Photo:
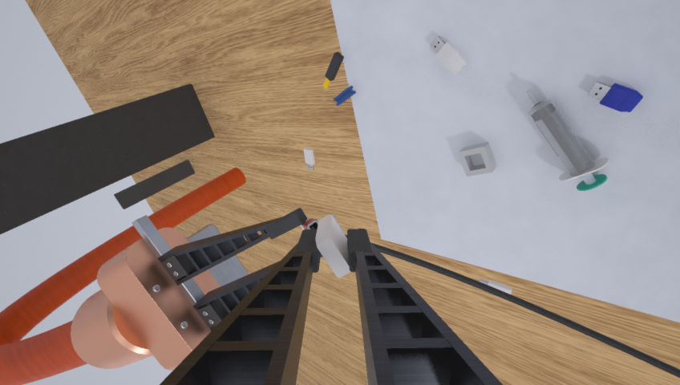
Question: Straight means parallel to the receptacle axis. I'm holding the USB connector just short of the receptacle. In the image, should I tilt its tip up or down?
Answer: Down
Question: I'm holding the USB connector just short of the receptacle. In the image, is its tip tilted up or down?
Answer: Up
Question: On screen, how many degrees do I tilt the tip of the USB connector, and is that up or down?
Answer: 18°, down
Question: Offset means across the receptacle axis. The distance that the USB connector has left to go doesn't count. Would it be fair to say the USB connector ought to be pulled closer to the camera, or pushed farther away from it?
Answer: pulled
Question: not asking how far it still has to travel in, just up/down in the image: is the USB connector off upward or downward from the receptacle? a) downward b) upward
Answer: b
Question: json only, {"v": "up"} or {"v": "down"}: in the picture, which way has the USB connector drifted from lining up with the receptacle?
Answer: {"v": "up"}
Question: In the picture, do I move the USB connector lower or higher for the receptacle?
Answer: Move it lower in the picture.
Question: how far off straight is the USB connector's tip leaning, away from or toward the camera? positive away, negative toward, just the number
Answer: +13°
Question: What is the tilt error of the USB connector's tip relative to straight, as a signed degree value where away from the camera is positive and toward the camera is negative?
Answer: +13°
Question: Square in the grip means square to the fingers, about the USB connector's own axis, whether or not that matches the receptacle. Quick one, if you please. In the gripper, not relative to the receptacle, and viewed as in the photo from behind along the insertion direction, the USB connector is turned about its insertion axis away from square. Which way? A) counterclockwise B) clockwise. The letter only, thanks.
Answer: A
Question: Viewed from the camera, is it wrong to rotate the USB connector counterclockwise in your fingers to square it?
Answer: Yes
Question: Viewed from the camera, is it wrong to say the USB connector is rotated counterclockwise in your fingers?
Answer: No
